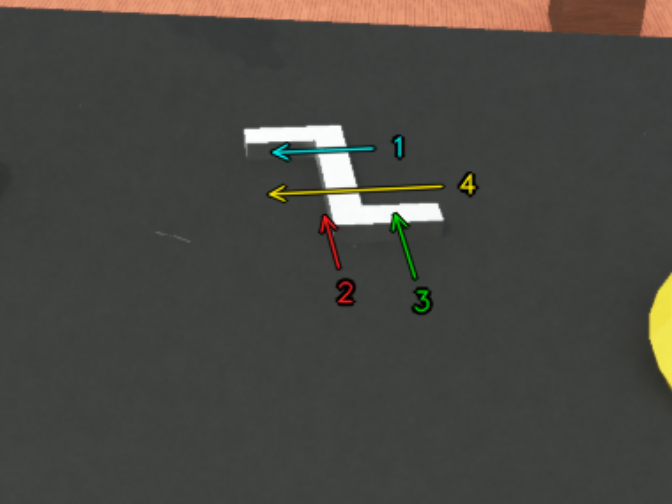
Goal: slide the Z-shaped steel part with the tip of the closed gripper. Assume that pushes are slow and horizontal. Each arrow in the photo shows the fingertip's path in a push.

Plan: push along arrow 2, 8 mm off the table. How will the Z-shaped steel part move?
It slides along with almost no turn.
